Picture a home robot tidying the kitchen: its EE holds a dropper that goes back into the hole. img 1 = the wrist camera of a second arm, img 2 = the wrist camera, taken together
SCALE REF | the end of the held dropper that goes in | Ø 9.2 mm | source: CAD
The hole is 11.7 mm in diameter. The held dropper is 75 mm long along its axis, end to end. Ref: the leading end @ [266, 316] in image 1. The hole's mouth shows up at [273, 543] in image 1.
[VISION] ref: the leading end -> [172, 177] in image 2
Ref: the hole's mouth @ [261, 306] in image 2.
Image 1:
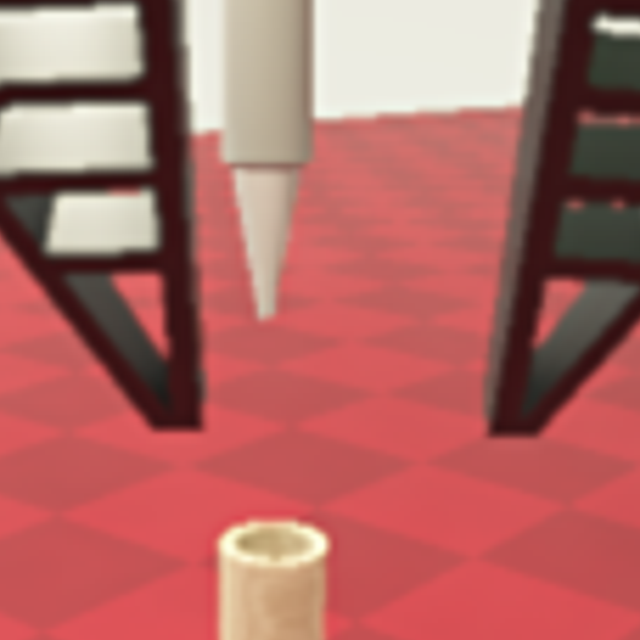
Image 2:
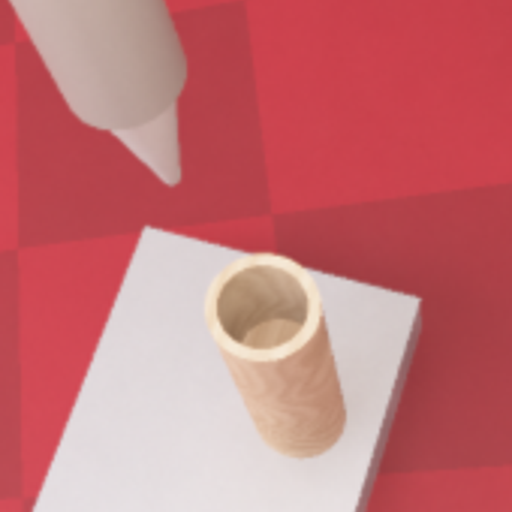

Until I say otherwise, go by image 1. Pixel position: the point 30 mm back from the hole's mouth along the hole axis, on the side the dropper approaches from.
[277, 336]

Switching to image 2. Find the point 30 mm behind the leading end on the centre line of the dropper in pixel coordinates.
[102, 28]

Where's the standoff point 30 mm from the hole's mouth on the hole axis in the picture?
[228, 209]

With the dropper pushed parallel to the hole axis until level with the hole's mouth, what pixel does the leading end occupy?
[215, 280]

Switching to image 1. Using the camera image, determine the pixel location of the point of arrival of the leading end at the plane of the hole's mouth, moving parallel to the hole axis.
[263, 524]

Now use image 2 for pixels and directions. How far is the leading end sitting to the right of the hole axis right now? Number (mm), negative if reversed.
-4

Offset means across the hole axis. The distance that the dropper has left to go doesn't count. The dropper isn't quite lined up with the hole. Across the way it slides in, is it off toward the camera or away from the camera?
away

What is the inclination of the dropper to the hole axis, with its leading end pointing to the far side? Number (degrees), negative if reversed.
-1

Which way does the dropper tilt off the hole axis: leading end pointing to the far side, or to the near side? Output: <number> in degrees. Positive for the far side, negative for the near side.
-1

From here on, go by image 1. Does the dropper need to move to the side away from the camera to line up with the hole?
No
